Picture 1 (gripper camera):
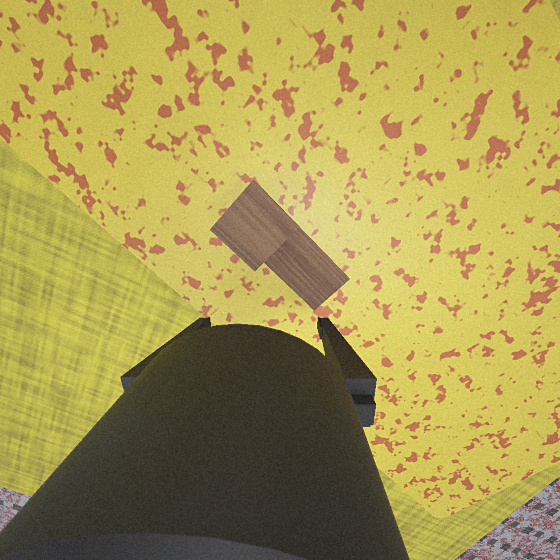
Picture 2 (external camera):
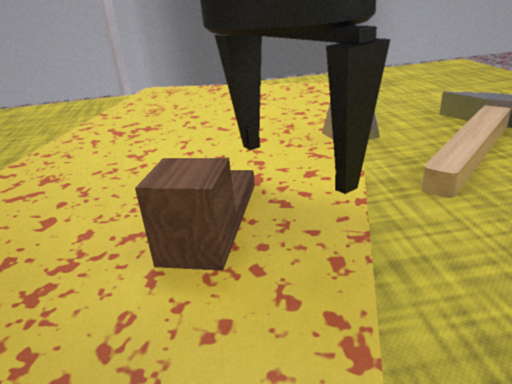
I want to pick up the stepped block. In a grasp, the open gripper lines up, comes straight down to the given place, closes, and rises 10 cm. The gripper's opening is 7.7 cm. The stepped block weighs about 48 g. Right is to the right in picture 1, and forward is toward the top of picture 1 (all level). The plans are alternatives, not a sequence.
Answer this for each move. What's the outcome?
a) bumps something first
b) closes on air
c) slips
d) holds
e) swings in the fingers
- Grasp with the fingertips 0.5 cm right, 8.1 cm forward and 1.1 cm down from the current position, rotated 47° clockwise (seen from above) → d
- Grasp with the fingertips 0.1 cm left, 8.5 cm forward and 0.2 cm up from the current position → c
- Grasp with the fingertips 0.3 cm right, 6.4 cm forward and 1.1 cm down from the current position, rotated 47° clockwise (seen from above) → d
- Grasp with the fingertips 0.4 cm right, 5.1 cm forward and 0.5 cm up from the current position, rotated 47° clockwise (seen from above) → d
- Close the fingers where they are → b
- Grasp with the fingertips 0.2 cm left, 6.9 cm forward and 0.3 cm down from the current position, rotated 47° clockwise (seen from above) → d
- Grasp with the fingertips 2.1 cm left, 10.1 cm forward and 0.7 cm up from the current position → b
